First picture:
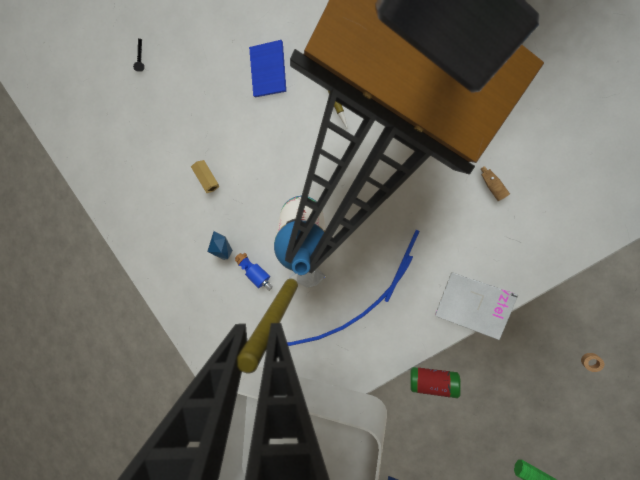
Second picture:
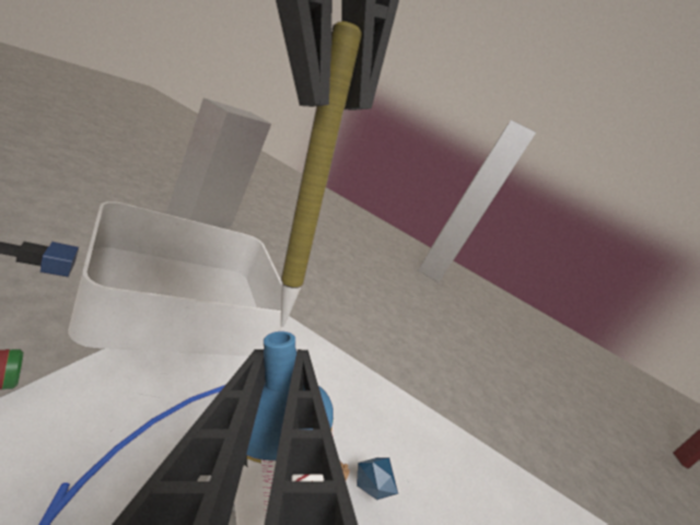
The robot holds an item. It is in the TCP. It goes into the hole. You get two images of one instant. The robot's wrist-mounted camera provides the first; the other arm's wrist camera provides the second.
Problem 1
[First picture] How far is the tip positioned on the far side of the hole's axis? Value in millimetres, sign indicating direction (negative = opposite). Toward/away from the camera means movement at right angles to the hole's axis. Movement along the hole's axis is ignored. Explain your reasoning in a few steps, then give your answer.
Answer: The first picture: tip at [297, 274], hole at [301, 267]
The second picture: tip at [282, 326], hole at [279, 338]
Let g be the gap along the axis, d the offset away from the first picture's camera, and s the offset to the right in the first picture
s ≈ -2.4 mm
In the first picture it looks 4.4 mm out along the axis: 0.45 g + 0.89 d + 0.01 s = 4.4
In the second picture it looks 4.2 mm out along the axis: 0.87 g + 0.48 d - 0.15 s = 4.2
Solving: g = 2.3 mm, d = 3.8 mm
Final answer: +3.8

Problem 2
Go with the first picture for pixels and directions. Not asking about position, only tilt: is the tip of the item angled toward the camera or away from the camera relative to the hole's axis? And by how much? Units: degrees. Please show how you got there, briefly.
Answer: Tip at [297, 274]
50 mm back along its center line: [277, 308]
If it were straight, that would be at [294, 323]
The difference has a component of 13.0 px toward the camera
At about 1.75 px/mm, that's 13.0 / 1.75 = 7.4 mm
Its tail end leans asin(7.4 / 50) = 9° that way, so its tip points away from the camera
Final answer: 9° away

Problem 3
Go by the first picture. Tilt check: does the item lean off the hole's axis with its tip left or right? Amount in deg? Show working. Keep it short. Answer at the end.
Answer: Tip at [297, 274]
50 mm back along its center line: [277, 308]
If it were straight, that would be at [294, 323]
The difference has a component of 17.6 px left
At about 2.09 px/mm, that's 17.6 / 2.09 = 8.4 mm
Its tail end leans asin(8.4 / 50) = 10° that way, so its tip points right
Final answer: 10° right
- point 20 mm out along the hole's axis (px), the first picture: [300, 283]
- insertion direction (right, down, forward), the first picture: [-0.04, -0.38, 0.93]
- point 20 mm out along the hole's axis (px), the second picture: [277, 285]
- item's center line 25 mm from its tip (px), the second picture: [296, 263]
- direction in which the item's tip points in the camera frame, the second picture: [-0.25, 0.90, 0.35]
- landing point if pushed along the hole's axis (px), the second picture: [282, 332]
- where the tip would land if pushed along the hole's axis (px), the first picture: [297, 272]

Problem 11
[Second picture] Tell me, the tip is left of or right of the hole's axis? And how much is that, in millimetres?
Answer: 1.1 mm right

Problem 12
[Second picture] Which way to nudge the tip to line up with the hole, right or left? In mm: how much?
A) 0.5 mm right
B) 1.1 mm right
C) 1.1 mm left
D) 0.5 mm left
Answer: C
